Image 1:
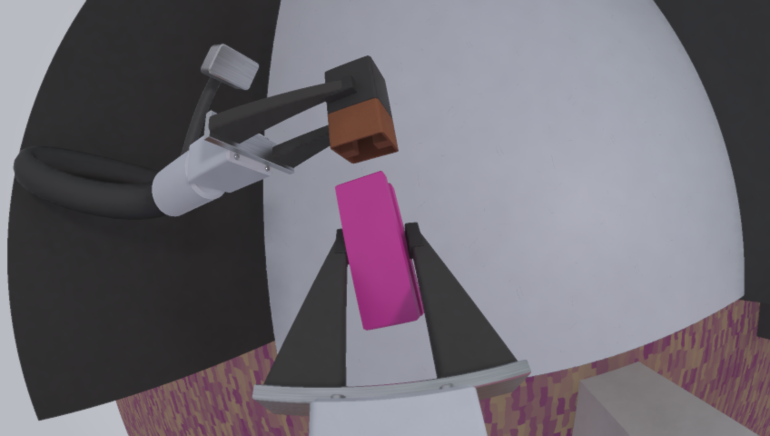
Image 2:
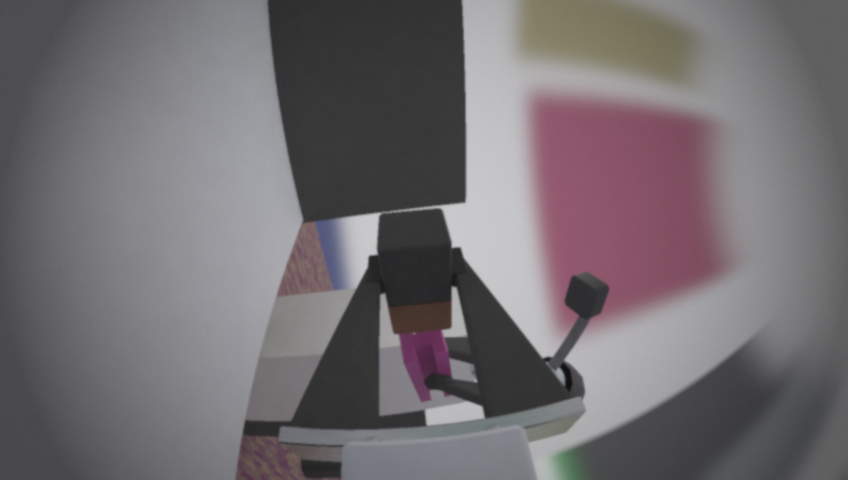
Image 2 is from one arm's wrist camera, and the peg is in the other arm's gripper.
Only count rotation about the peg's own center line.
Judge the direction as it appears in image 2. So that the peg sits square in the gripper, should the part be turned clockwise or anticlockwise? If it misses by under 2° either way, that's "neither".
anticlockwise
